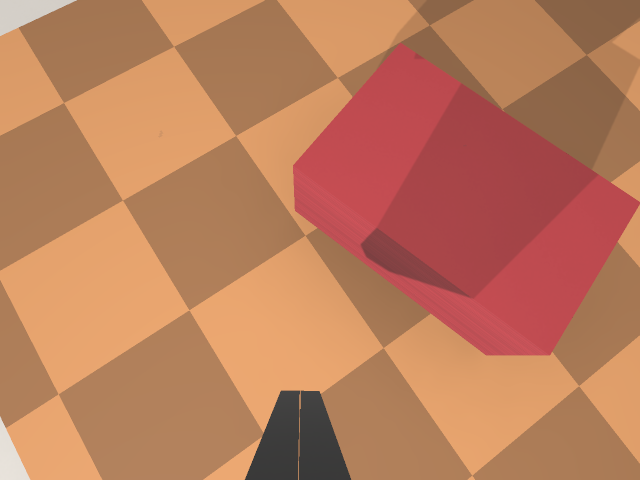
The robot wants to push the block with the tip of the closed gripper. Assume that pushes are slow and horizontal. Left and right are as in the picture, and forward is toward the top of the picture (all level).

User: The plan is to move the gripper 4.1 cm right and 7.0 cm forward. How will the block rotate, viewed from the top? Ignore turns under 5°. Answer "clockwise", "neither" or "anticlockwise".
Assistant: clockwise

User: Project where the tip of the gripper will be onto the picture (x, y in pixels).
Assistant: (441, 148)

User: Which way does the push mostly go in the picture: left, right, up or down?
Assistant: up
